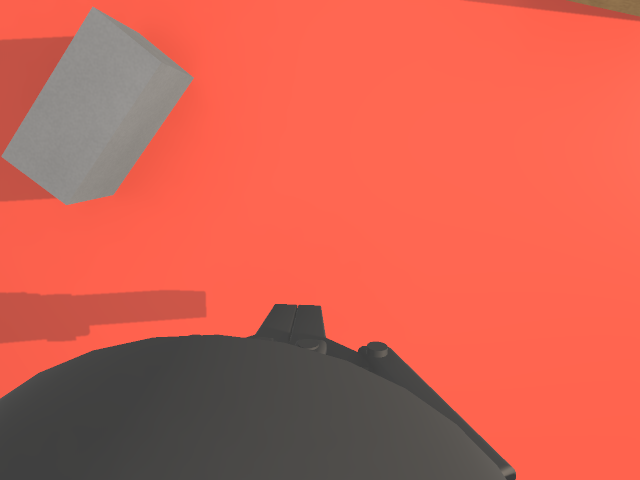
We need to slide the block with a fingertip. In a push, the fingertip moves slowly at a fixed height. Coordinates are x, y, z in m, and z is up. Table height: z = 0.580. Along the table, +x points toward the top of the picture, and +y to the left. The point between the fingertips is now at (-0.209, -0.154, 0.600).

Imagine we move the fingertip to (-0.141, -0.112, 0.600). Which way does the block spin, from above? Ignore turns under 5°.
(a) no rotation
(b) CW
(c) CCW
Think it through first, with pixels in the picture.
The push goes from (297, 319) to (133, 76).
In the picture, it goes mostly up.
The center of mass is at (104, 114). Projected to the push's height, it's at (89, 112).
The push's line passes right of the center of mass.
Pushing up, right of the center of mass, turns it counterclockwise.
Answer: c

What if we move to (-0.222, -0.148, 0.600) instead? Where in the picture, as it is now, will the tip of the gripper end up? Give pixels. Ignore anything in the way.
(278, 359)
